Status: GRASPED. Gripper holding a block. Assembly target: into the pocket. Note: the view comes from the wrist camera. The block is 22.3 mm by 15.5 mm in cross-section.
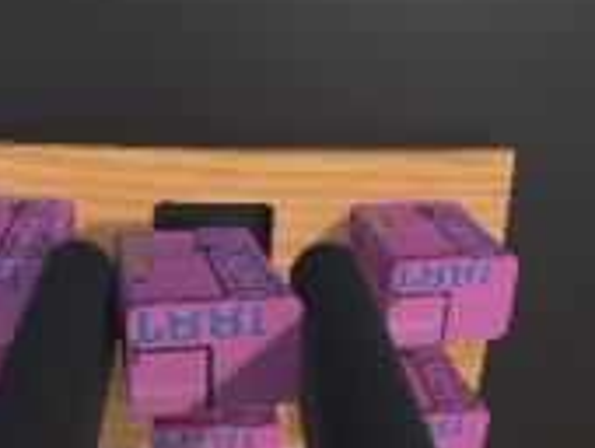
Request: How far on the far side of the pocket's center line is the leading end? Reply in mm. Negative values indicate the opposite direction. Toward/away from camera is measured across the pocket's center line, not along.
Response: -2.7
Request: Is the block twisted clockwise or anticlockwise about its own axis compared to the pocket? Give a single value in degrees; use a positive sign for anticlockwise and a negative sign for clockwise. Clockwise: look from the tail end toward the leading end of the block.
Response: 1
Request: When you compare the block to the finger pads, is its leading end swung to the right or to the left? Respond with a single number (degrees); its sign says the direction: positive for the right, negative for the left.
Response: -9
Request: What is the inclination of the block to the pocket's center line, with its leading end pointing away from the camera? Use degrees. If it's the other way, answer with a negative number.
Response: 4
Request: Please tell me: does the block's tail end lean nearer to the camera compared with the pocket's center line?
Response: Yes
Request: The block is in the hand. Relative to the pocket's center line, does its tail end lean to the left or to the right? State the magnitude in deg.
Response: 7° right
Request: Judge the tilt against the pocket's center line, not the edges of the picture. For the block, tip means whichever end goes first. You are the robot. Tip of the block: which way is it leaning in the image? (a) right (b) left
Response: b
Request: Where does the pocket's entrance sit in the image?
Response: x=212, y=242
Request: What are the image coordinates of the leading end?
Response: x=181, y=272
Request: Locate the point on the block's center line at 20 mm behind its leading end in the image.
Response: x=199, y=318
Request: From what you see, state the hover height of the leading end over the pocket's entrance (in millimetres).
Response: 17.9
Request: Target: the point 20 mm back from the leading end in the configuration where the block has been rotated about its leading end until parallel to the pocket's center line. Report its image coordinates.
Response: x=184, y=329
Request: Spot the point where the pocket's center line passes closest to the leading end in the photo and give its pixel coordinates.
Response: x=219, y=282
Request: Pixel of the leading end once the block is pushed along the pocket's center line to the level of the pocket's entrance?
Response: x=179, y=233
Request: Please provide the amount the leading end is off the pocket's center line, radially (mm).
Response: 6.7
